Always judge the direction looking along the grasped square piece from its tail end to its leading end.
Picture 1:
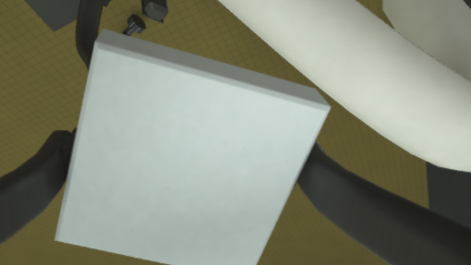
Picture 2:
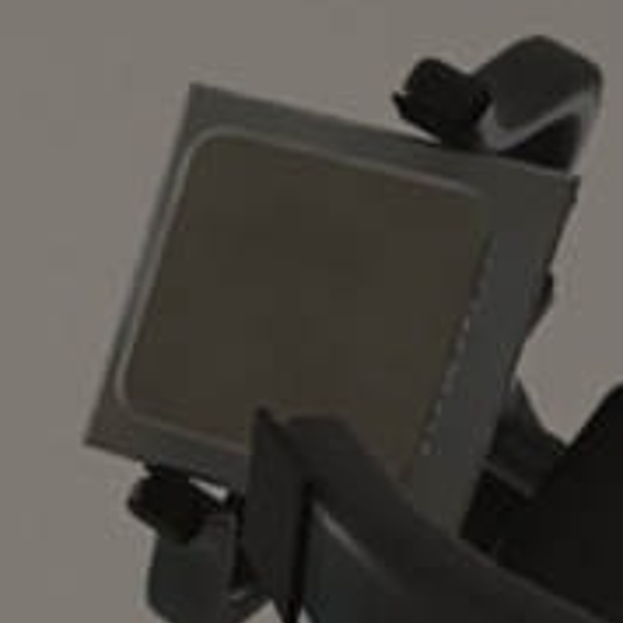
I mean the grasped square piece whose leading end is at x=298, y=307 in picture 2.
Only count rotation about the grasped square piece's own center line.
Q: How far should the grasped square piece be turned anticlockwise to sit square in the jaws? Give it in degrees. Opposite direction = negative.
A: +16
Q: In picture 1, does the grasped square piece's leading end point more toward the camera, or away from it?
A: away
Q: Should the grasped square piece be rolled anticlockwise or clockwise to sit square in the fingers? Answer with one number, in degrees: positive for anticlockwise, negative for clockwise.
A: +16
